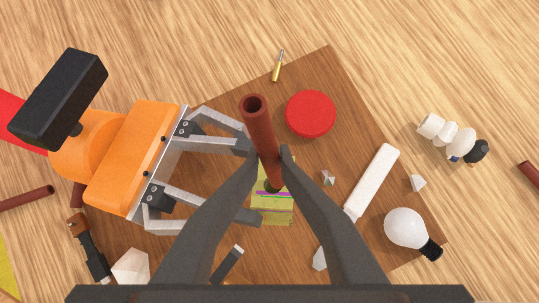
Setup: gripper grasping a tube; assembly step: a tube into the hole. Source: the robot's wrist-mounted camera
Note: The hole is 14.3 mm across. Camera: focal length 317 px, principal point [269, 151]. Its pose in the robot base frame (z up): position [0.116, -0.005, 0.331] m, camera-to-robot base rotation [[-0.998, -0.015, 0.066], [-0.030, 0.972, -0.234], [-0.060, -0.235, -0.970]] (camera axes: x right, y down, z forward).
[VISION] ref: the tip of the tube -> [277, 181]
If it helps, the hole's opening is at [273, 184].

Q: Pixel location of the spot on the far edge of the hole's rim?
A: [272, 175]

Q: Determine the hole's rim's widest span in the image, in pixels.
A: 19 px

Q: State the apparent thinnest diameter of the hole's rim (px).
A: 18 px

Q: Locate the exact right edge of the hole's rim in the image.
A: [282, 183]

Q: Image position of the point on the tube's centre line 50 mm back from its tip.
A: [269, 154]

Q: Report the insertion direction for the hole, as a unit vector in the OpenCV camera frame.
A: [0.05, 0.45, 0.89]

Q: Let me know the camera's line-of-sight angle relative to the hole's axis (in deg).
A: 21°

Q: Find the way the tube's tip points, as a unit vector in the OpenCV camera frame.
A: [0.13, 0.39, 0.91]

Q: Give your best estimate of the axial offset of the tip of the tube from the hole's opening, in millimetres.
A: 10.1 mm

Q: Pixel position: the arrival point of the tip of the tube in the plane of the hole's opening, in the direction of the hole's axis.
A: [278, 186]

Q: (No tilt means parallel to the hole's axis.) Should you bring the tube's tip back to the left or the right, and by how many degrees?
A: The left, 5°

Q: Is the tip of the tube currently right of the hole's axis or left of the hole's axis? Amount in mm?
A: Right, 3.7 mm

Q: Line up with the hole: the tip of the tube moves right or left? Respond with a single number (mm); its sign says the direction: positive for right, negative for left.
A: -3.7

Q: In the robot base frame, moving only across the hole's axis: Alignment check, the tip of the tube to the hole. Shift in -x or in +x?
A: +x

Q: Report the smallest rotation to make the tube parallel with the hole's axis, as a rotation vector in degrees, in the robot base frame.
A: [4, -4, -1]

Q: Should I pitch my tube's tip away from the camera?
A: No.

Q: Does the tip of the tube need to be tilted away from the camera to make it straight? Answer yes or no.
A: no

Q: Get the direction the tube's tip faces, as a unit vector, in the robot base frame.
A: [-0.07, 0.16, -0.98]
